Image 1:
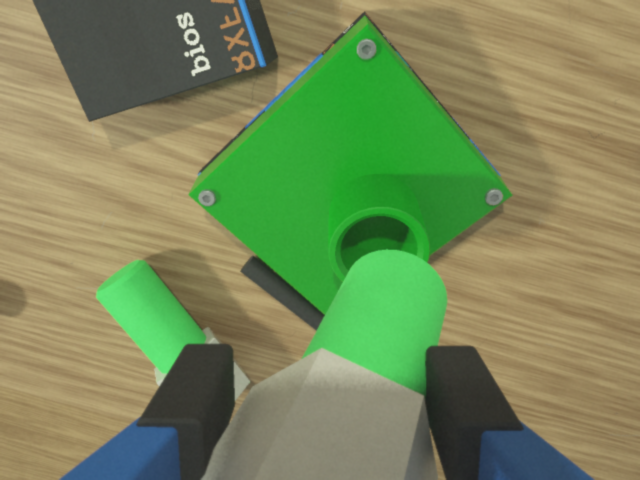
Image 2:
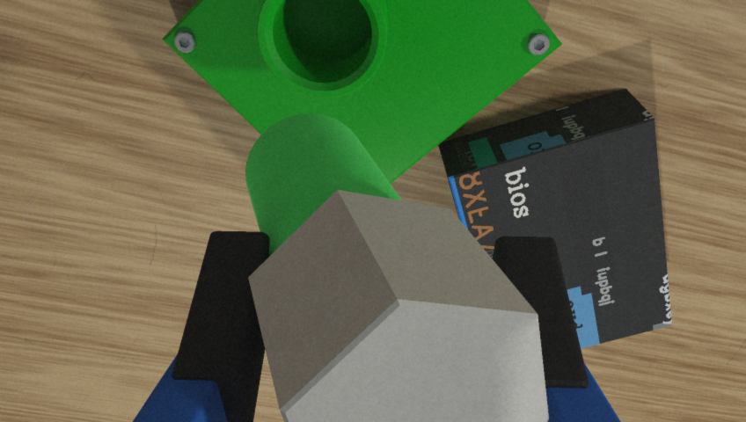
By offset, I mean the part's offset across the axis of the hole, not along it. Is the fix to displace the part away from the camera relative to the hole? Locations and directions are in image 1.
Yes

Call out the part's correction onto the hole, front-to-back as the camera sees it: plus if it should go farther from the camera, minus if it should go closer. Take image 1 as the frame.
+17 mm

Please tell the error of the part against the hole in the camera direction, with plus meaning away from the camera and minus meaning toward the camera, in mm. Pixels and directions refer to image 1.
-17 mm

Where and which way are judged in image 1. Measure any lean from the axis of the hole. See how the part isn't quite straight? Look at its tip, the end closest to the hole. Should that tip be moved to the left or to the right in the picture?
Left

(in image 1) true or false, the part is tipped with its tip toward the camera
false

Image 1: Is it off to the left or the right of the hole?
right
